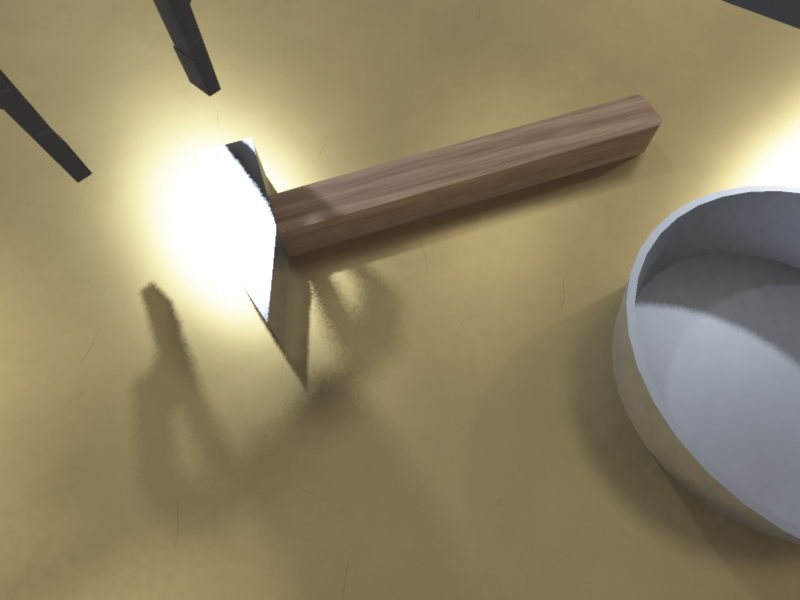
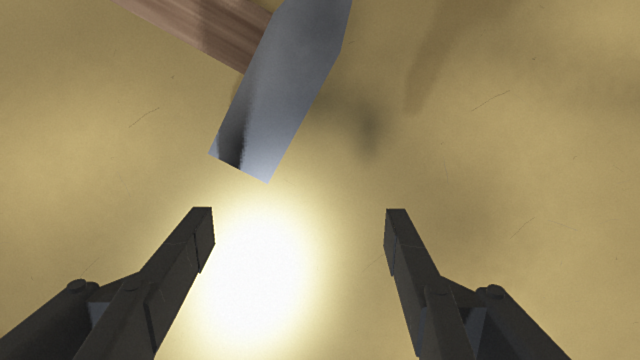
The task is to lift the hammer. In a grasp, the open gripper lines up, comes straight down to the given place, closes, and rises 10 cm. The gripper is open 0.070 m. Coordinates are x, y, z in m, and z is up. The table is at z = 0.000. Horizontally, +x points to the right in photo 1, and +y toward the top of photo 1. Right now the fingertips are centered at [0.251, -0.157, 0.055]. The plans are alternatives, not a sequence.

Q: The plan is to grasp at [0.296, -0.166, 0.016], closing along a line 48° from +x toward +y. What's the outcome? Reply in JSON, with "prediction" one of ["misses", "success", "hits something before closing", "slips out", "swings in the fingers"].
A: {"prediction": "swings in the fingers"}

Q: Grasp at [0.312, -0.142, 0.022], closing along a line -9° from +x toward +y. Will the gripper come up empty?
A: Yes
